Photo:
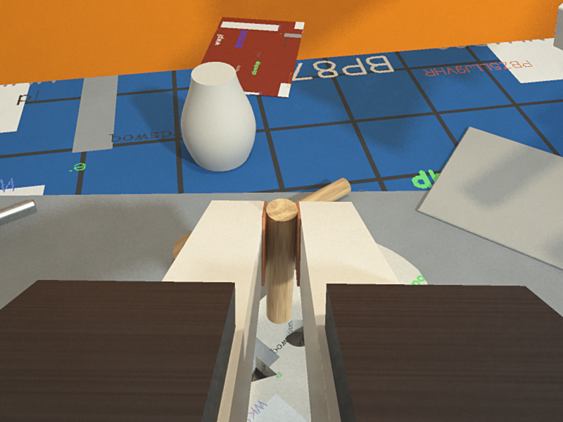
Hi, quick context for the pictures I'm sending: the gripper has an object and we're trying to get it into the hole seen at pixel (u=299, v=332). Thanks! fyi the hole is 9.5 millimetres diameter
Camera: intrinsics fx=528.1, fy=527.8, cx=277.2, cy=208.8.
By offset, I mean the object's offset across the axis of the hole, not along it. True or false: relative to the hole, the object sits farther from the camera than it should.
False
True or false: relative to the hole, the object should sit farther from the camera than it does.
True
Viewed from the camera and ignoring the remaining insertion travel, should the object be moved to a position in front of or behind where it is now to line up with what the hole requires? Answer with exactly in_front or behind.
behind
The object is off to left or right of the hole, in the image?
Left
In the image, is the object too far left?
Yes
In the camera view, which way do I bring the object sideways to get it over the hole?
To the right
